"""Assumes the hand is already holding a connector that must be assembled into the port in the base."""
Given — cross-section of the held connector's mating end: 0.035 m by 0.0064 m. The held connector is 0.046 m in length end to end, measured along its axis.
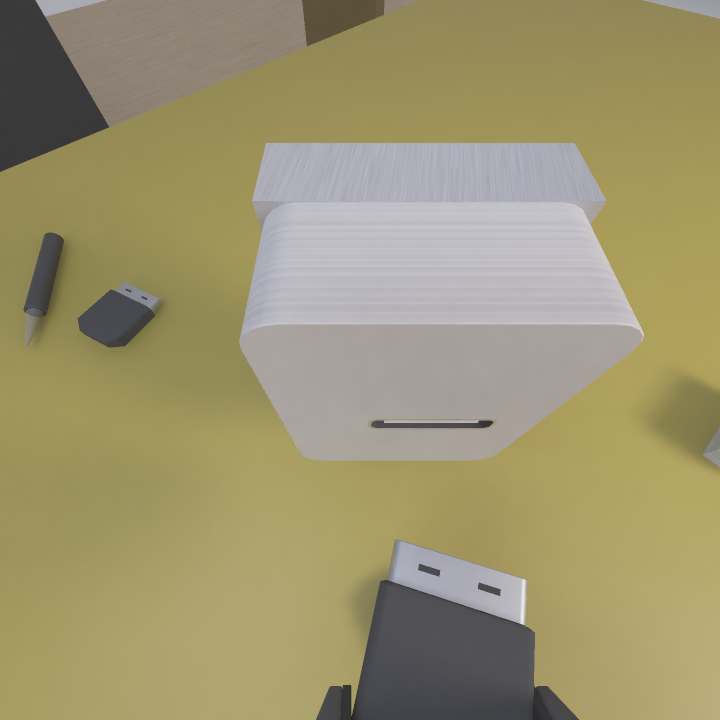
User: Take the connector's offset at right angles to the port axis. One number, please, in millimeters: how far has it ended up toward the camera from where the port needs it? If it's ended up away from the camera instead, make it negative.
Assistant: -11 mm
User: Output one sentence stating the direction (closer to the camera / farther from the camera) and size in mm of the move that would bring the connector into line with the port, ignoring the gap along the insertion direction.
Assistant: Move it 11 mm closer to the camera.
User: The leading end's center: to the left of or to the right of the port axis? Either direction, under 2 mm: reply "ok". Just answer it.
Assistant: Right
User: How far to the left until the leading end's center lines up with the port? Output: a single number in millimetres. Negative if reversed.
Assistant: 3
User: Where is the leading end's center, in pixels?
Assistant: (458, 558)
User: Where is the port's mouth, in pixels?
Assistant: (431, 424)
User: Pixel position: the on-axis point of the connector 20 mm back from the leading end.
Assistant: (447, 649)
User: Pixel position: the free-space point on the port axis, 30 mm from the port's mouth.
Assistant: (443, 538)
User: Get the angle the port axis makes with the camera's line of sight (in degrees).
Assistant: 71
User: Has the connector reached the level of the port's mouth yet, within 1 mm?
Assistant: No
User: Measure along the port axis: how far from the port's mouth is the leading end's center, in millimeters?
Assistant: 35 mm
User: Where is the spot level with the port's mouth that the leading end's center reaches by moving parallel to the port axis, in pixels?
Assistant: (443, 434)
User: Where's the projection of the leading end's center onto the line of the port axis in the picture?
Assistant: (445, 558)
